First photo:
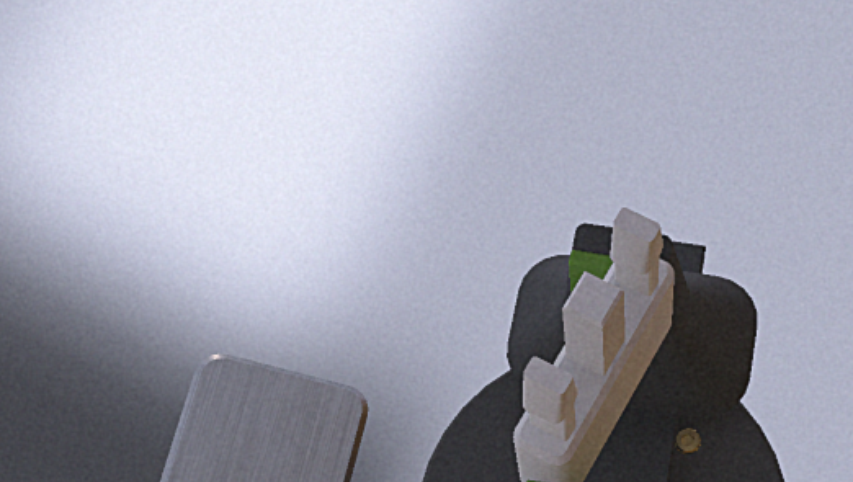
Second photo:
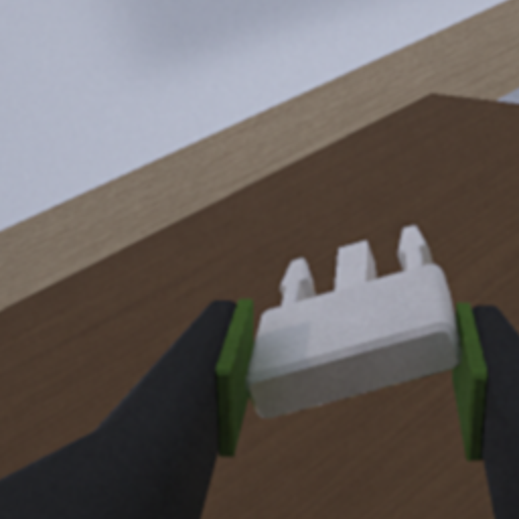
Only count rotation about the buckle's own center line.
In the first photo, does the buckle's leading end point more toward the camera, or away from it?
toward
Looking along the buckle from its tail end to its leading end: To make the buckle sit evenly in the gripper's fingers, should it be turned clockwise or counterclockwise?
clockwise
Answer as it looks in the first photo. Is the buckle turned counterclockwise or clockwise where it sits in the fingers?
clockwise
